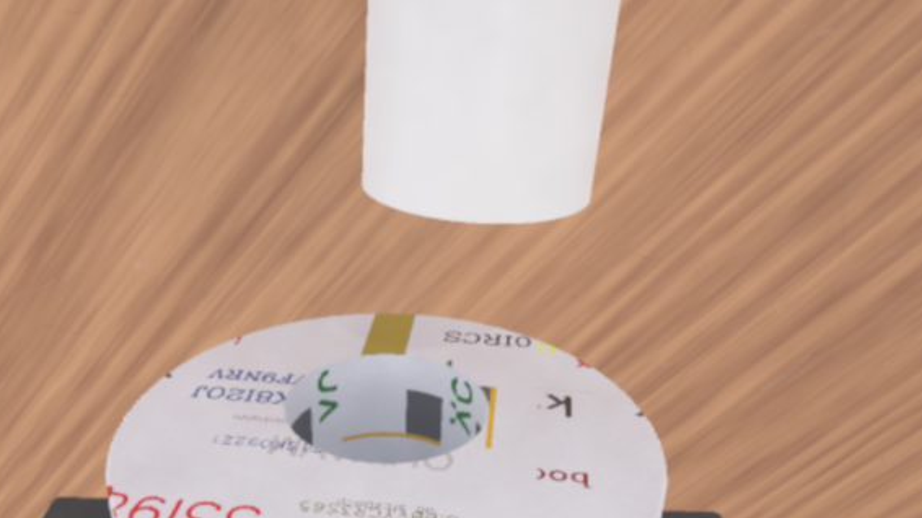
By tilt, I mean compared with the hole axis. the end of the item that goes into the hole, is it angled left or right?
left

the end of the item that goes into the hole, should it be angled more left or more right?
right

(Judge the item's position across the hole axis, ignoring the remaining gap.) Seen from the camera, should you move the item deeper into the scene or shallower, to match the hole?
Deeper

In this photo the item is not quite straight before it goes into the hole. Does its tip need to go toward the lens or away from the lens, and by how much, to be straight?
Away from the lens, 3°

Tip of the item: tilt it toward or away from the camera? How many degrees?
Away, 3°

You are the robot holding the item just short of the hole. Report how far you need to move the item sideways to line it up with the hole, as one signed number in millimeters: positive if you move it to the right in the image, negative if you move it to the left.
-9.8 mm

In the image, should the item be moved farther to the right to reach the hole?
No
